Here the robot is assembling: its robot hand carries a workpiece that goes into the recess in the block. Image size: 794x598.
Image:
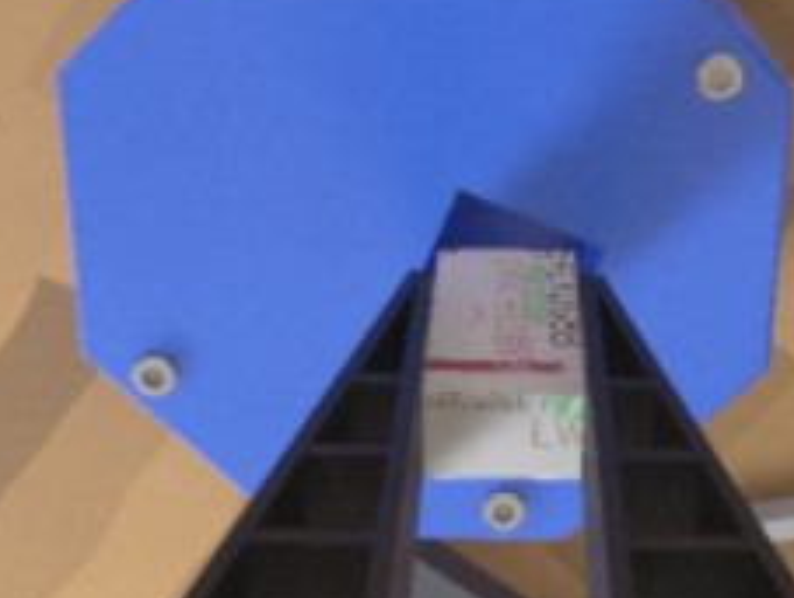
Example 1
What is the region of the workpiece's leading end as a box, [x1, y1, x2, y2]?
[439, 248, 573, 324]
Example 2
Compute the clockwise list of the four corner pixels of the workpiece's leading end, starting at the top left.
(439, 248), (573, 251), (570, 324), (439, 321)
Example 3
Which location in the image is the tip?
(506, 287)
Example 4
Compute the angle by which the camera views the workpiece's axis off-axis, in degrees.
24
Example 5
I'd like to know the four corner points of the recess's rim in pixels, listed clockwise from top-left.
(458, 187), (607, 250), (561, 342), (416, 282)
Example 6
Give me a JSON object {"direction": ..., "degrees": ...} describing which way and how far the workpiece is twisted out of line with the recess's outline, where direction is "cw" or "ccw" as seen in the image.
{"direction": "ccw", "degrees": 23}
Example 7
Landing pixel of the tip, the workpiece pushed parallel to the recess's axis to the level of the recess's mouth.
(506, 275)
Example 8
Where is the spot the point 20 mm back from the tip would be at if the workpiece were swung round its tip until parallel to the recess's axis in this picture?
(504, 351)
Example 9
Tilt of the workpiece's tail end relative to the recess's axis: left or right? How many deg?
0°
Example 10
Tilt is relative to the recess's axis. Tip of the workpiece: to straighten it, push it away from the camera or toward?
Away
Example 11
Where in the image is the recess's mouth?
(511, 266)
